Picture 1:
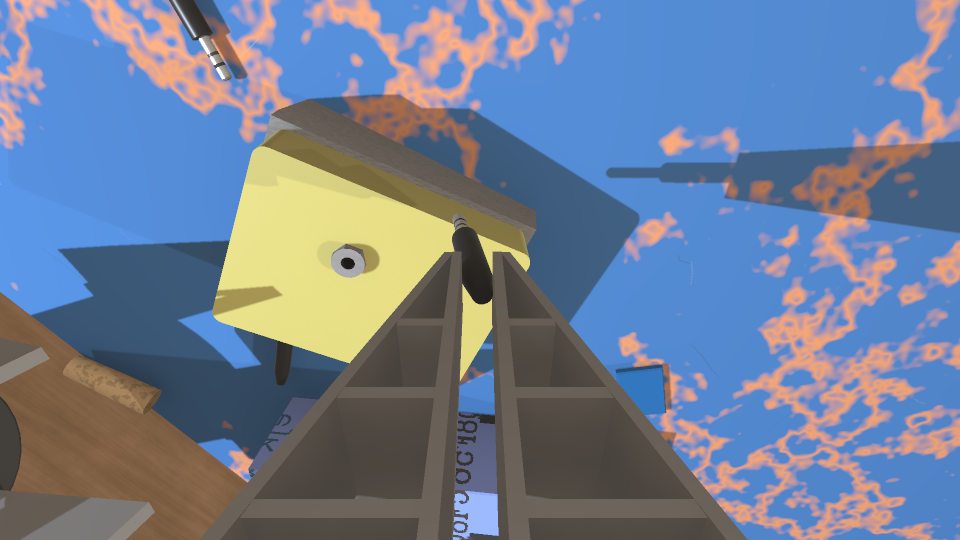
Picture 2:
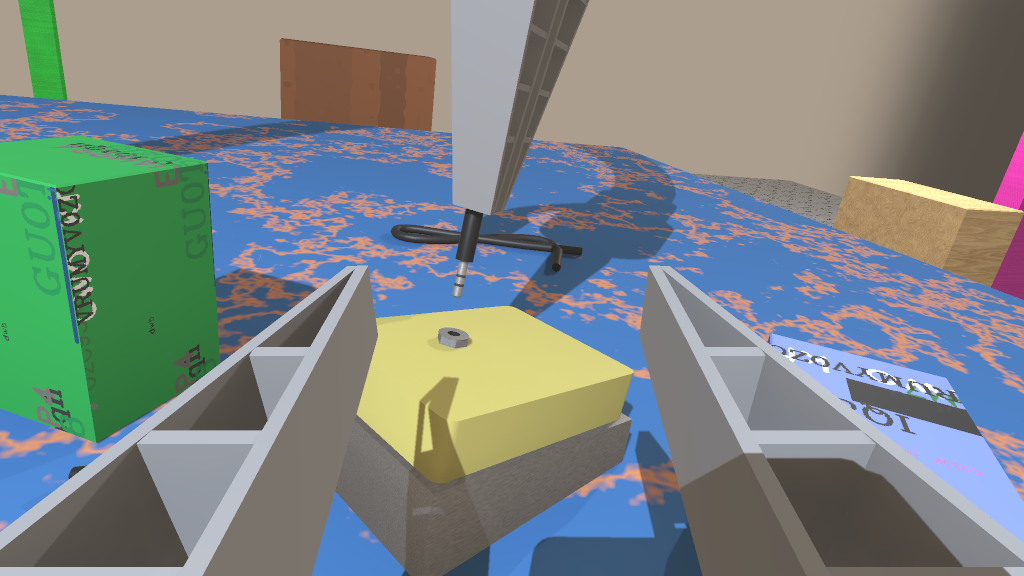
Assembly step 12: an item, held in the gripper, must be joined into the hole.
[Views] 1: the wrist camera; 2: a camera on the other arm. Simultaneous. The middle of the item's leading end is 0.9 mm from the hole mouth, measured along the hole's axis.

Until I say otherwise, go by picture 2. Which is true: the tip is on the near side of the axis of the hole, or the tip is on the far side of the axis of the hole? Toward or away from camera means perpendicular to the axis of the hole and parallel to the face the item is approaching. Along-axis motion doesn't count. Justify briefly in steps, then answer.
Picture 2: tip at (456, 296), hole at (453, 333)
Picture 1: tip at (458, 218), hole at (347, 263)
Let g be the gap along the axis, d the offset away from picture 2's camera, and s the offset to the right in picture 2
s ≈ -1.8 mm
In picture 2 it looks 13.6 mm out along the axis: 0.93 g + 0.36 d = 13.6
In picture 1 it looks -22.4 mm out along the axis: 0.53 g - 0.62 d + 0.58 s = -22.4
Solving: g = 1.0 mm, d = 35.3 mm
Final answer: Far side

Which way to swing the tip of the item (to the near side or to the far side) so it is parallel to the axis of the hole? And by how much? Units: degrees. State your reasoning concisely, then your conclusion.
If it were straight, the item would be seen about 72° from end-on
It's seen about 80° from end-on
Its tail end leans 80 - 72 = 8° to the far side, so its tip points to the near side
Final answer: 8 deg to the far side

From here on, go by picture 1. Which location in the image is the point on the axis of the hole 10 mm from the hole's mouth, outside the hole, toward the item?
(340, 281)

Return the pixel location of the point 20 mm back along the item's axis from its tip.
(468, 249)

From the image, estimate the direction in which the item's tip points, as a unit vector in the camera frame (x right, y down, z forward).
[-0.15, -0.46, 0.87]

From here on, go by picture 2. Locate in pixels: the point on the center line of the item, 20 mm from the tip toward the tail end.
(467, 244)

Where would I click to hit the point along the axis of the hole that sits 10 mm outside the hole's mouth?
(460, 304)

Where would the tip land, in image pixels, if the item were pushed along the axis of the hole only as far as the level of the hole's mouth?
(455, 299)

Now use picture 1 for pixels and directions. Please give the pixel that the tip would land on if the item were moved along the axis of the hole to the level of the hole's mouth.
(458, 217)

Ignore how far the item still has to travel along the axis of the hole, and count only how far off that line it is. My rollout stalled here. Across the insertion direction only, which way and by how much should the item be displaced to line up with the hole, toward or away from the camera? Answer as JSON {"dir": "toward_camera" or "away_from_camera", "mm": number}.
{"dir": "away_from_camera", "mm": 22.6}

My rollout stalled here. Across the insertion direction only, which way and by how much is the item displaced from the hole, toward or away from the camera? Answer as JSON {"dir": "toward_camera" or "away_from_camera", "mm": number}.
{"dir": "toward_camera", "mm": 22.6}

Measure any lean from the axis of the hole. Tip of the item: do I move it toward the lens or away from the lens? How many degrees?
Toward the lens, 4°

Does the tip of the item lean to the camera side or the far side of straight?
It leans to the far side, by 4°.
